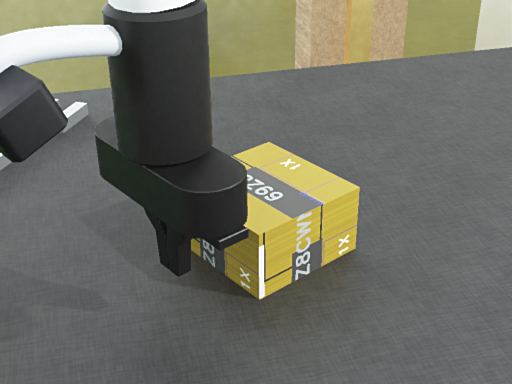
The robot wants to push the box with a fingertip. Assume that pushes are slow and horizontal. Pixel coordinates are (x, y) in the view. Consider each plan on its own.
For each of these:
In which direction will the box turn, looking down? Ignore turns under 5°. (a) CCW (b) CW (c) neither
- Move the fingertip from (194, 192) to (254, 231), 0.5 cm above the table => c
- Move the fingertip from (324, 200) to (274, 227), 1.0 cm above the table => c
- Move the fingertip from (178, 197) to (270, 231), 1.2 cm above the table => c
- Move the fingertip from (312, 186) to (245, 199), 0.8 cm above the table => a
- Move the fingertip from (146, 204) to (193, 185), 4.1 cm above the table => b
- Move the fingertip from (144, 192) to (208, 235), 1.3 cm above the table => a
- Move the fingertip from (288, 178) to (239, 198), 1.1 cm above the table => a
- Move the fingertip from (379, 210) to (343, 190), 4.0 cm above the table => a
